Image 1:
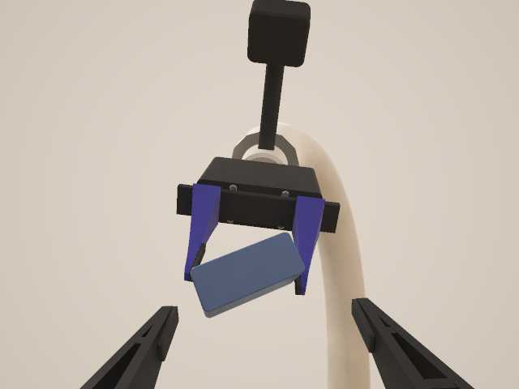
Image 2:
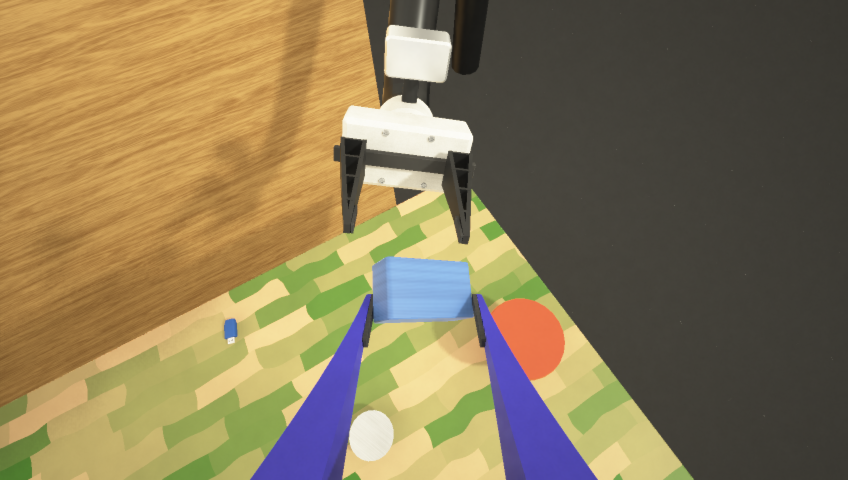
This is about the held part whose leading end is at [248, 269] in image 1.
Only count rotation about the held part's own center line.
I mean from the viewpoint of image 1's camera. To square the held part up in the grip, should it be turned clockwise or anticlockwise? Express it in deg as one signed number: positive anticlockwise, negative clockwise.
-30
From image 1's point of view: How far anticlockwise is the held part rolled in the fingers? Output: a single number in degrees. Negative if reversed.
30
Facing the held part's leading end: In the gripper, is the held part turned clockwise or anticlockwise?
Anticlockwise
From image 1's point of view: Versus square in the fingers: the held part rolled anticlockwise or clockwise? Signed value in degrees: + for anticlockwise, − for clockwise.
30
